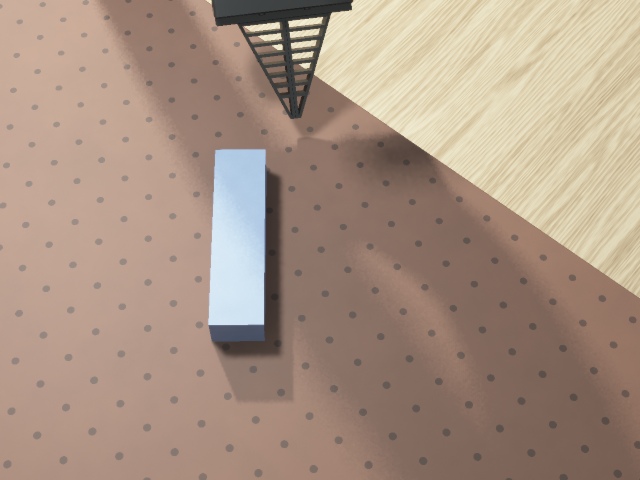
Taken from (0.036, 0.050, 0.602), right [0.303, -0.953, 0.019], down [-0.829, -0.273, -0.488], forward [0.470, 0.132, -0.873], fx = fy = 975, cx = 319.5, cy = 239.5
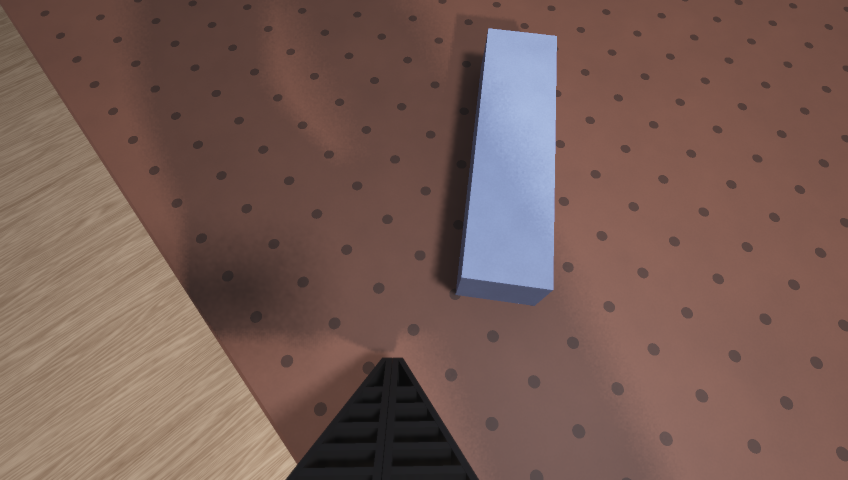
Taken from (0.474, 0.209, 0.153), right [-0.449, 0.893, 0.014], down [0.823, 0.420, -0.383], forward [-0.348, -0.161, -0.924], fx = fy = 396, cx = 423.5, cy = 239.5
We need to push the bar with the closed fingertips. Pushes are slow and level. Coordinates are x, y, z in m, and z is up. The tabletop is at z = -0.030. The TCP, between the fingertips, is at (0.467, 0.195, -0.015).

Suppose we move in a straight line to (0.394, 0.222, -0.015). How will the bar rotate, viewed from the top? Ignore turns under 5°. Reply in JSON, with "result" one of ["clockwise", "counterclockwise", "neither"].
{"result": "counterclockwise"}

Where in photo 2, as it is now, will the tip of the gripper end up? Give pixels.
(523, 249)

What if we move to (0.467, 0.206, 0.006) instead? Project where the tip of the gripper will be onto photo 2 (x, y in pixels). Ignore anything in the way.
(417, 382)

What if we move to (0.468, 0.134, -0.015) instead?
(266, 306)

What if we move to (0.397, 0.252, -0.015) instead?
(581, 283)
